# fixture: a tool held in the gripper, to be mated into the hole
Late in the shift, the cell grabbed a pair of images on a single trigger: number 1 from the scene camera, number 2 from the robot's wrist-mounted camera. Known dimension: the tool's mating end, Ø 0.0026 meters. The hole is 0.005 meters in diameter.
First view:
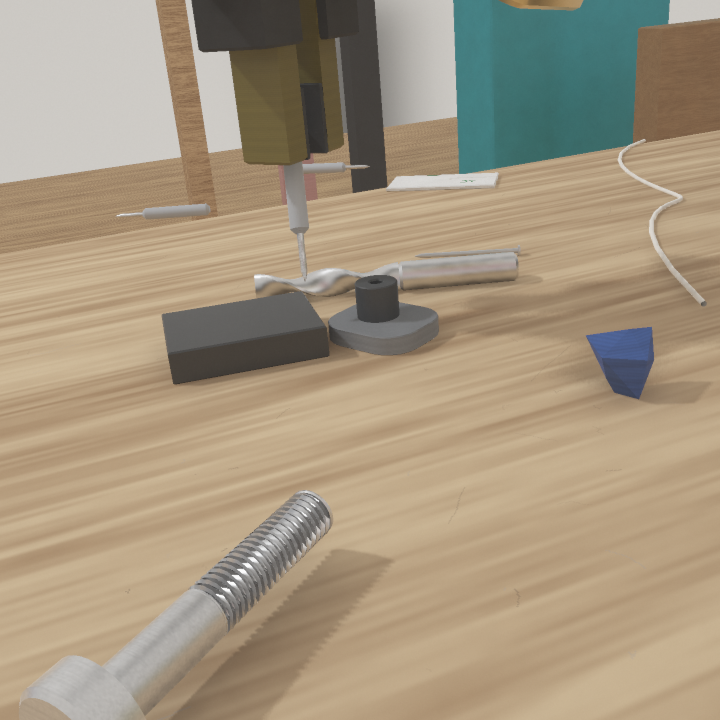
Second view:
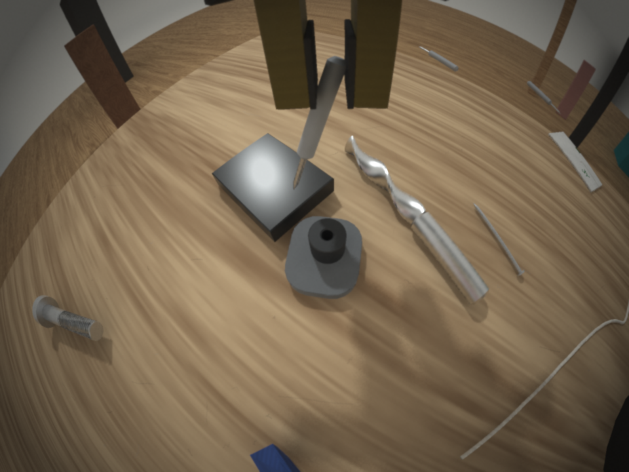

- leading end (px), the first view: (305, 281)
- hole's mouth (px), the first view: (375, 281)
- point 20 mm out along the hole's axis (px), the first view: (371, 229)
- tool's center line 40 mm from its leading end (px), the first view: (294, 176)
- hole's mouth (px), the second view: (327, 234)
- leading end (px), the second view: (293, 189)
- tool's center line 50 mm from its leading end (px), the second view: (328, 86)
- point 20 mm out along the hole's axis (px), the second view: (326, 208)
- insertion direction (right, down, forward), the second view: [0.06, 0.44, 0.89]
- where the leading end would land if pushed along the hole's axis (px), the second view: (294, 192)
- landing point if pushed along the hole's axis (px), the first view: (306, 288)

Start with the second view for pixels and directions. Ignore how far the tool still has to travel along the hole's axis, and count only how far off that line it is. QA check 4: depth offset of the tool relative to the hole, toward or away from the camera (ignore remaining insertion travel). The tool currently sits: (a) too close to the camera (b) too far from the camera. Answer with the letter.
b

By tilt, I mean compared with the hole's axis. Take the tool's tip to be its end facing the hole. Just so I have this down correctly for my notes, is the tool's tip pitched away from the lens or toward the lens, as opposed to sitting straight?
Toward

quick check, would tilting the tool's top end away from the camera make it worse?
yes

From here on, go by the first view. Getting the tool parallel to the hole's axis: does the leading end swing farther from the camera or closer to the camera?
farther

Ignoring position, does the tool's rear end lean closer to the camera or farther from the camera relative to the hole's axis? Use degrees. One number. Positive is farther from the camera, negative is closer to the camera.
25
